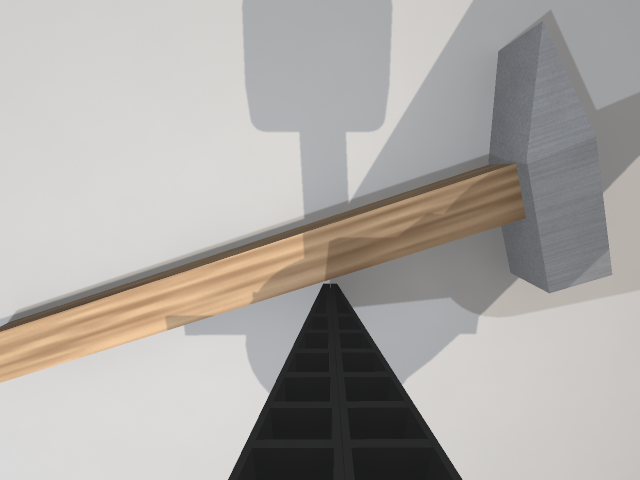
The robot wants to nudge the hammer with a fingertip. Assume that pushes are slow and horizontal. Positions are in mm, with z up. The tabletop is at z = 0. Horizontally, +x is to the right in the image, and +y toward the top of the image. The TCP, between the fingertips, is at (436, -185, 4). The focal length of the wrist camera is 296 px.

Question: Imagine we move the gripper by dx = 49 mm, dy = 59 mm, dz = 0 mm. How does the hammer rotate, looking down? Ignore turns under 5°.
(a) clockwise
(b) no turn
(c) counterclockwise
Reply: a

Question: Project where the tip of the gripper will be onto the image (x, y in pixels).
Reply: (449, 166)
